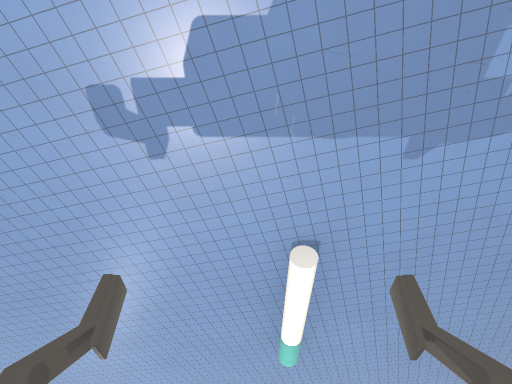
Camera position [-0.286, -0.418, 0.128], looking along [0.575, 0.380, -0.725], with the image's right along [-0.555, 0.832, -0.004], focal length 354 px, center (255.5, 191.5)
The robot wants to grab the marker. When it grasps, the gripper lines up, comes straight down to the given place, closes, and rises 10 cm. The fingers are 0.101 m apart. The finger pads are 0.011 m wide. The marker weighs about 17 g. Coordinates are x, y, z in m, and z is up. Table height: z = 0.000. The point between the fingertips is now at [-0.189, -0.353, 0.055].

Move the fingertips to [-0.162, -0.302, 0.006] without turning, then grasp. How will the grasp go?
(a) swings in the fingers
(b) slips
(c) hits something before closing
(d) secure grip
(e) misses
d

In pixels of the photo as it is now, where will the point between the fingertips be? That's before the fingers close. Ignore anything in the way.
[306, 258]

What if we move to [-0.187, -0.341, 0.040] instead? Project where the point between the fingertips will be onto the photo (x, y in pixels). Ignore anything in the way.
[278, 264]

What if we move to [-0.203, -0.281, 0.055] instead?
[414, 319]

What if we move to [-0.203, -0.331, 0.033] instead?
[320, 238]

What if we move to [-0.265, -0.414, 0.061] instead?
[213, 16]
